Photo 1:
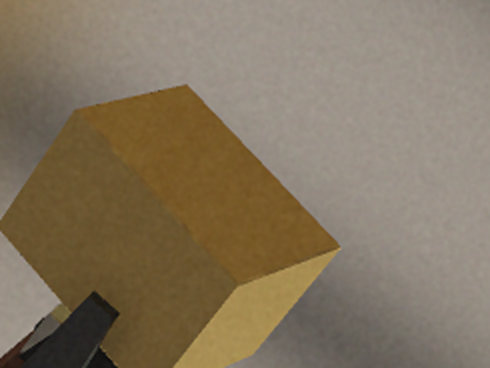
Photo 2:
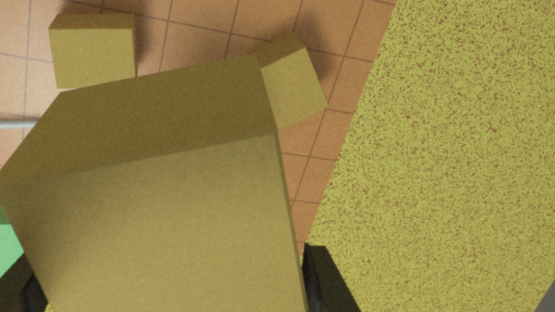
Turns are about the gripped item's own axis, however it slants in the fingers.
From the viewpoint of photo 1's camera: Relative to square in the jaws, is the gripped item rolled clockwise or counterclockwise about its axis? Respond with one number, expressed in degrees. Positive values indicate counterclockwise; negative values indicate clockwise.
-13

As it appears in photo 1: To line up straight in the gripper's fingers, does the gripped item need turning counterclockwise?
yes

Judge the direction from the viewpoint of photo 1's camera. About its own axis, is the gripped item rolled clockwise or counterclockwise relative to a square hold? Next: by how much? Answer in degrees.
13° clockwise

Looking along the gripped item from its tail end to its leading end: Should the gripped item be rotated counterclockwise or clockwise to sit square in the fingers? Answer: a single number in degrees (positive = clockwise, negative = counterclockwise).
13
